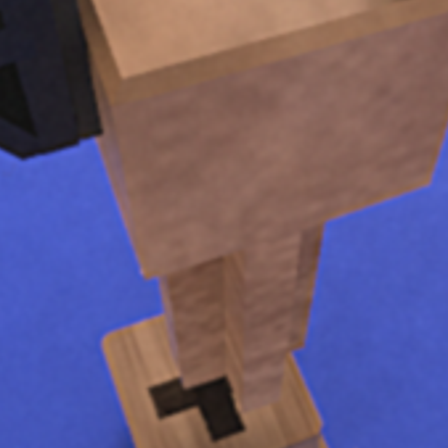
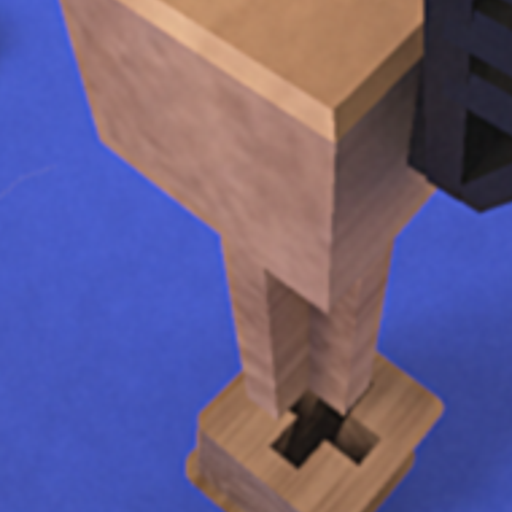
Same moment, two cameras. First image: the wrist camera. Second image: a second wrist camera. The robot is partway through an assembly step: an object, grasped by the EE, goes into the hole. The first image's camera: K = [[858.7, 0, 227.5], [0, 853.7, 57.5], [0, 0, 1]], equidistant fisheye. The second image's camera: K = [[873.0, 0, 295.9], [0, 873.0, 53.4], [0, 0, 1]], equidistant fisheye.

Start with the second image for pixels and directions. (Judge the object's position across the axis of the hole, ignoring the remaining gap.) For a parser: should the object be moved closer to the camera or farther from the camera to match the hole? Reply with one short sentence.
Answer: It should be moved closer to the camera.
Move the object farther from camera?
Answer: No
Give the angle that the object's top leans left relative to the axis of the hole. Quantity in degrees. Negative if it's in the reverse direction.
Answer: 6.3
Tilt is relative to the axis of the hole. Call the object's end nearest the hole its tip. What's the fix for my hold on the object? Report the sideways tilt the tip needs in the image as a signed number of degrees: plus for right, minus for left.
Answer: -6.3°
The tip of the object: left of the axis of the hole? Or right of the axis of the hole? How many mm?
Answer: 4.8 mm left
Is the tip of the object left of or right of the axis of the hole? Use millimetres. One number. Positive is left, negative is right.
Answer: 4.8
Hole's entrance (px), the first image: (208, 384)
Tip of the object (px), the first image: (238, 352)
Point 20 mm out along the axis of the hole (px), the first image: (193, 344)
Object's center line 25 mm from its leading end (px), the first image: (238, 267)
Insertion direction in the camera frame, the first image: [0.08, 0.60, 0.80]
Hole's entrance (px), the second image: (322, 415)
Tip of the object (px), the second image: (305, 362)
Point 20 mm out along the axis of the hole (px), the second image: (343, 366)
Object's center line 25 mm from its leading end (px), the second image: (305, 277)
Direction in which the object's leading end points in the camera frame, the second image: [0.01, 0.67, 0.74]
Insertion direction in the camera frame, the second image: [-0.10, 0.66, 0.75]
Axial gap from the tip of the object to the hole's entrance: 11.5 mm
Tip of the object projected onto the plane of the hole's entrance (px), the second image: (296, 390)
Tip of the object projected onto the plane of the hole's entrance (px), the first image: (243, 374)
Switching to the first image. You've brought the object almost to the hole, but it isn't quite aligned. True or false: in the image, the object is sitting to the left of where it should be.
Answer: False
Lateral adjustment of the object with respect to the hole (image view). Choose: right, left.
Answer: Left
